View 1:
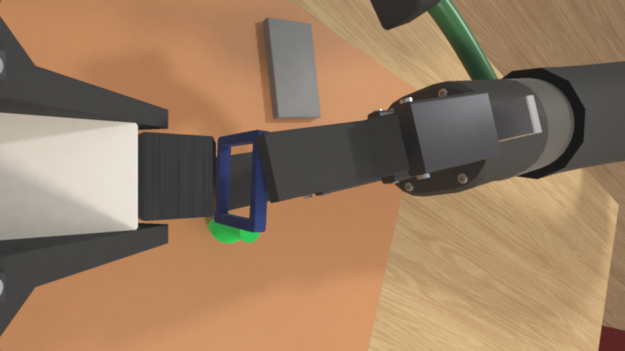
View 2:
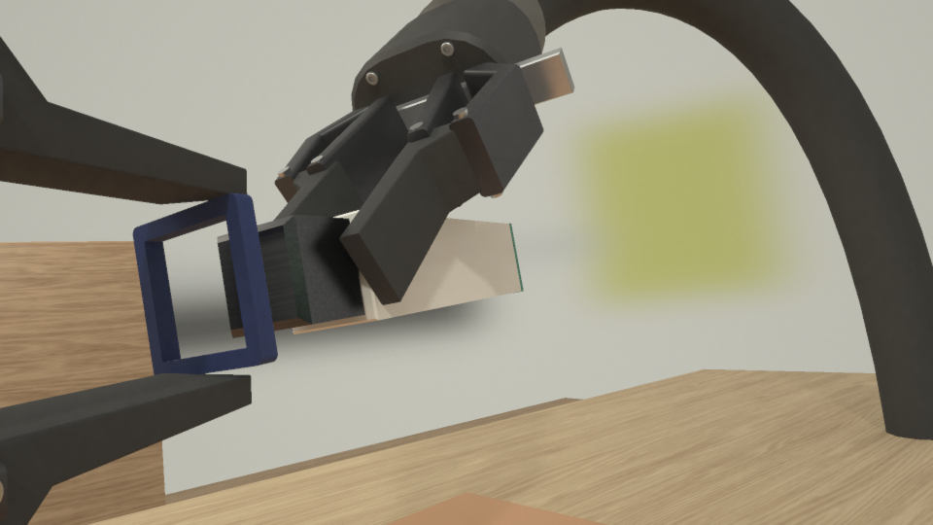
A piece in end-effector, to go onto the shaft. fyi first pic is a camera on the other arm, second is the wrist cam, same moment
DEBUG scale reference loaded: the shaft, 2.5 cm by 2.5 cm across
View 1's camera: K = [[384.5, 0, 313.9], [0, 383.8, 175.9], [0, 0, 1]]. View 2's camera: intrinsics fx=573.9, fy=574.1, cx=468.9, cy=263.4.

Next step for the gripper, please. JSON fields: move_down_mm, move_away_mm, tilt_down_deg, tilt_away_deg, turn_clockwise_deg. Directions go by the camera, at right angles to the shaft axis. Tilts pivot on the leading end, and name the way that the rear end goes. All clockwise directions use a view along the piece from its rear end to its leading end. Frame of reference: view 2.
{"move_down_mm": -1.7, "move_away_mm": -1.2, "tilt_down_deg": 0, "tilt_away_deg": -3, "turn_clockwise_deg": 0}
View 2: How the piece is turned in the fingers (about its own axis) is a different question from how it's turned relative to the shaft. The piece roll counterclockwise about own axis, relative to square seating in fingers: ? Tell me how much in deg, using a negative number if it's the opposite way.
+8.4
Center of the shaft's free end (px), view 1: x=204, y=176
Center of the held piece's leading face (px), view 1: x=233, y=180
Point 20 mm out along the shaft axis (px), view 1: x=256, y=176
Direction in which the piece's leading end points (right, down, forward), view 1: [-0.80, -0.05, -0.60]
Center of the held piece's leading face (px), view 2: x=210, y=290
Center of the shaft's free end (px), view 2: x=256, y=279
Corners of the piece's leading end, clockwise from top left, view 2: x=150, y=229, x=252, y=192, x=280, y=360, x=173, y=376
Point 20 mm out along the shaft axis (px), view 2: x=178, y=284
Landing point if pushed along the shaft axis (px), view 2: x=252, y=286
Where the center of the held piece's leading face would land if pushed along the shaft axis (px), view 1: x=202, y=180
